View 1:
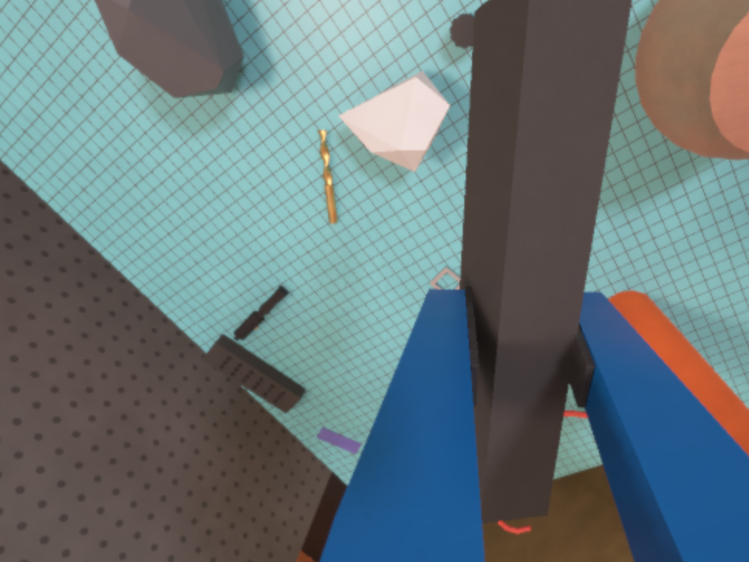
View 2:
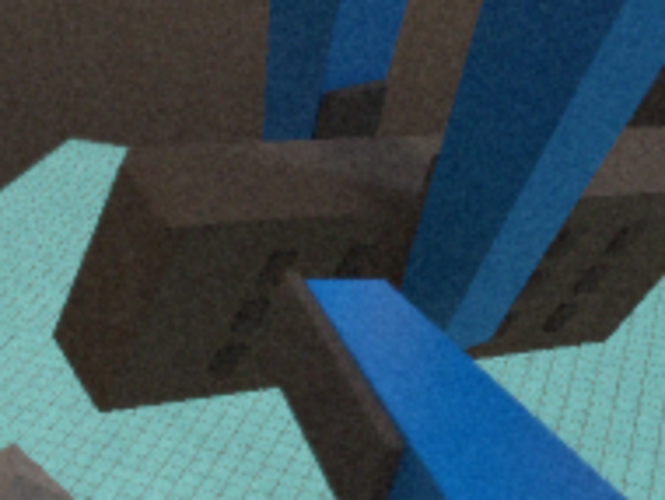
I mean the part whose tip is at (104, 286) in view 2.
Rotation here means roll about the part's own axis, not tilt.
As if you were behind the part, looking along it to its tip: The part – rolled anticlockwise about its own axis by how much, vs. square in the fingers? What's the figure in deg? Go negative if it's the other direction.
+10

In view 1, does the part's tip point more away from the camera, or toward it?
Away

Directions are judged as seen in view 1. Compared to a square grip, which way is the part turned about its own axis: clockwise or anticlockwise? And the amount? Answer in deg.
10° anticlockwise
